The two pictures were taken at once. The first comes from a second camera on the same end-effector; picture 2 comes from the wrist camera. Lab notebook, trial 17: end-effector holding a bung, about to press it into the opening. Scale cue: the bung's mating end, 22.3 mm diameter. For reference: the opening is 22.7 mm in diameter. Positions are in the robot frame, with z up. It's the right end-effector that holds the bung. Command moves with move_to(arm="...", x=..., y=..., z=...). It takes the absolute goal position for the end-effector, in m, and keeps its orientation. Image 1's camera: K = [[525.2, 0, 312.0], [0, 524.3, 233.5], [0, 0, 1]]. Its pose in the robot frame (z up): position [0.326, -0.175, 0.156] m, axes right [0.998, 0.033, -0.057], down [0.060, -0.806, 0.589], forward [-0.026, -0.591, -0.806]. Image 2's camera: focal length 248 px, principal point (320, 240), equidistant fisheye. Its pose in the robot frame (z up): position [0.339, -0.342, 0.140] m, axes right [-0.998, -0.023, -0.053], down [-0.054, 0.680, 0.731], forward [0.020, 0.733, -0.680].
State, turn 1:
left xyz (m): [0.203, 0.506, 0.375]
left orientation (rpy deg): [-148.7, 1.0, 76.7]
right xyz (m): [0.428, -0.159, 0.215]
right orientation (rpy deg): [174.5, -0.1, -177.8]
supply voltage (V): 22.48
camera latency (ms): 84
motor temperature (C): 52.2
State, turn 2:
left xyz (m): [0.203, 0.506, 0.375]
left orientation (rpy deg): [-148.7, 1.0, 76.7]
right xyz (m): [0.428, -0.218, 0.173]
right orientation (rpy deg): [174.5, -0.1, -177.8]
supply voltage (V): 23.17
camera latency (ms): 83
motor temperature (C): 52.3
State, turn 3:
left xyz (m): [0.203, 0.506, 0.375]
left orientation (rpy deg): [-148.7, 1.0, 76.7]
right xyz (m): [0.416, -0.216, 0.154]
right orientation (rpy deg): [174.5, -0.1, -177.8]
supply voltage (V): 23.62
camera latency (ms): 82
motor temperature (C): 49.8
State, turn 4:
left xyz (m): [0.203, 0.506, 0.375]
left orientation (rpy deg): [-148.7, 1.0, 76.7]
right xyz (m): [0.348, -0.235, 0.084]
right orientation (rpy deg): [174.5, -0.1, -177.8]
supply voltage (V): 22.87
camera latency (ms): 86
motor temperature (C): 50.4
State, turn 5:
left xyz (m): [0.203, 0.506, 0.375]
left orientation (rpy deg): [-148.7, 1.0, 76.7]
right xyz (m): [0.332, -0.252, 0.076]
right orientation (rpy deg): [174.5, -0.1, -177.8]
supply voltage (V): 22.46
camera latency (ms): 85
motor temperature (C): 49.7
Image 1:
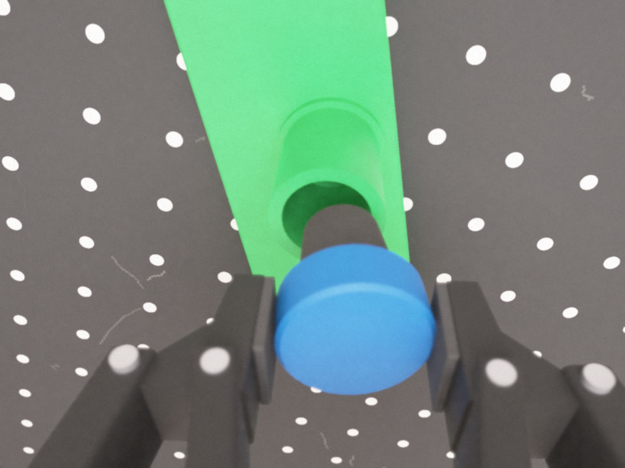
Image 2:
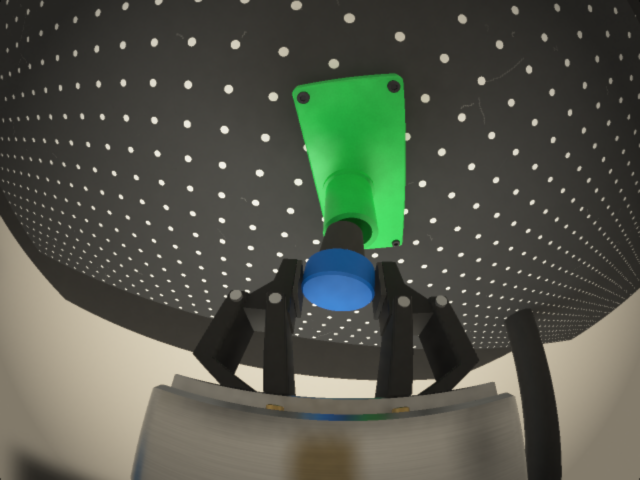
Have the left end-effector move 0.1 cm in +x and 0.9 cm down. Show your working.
Now at [0.203, 0.506, 0.375]
Move by [0.001, 0.000, -0.009]
x: 0.203 + 0.001 = 0.204
y: 0.506 + 0.000 = 0.506
z: 0.375 - 0.009 = 0.366
Answer: move_to(arm="left", x=0.204, y=0.506, z=0.366)
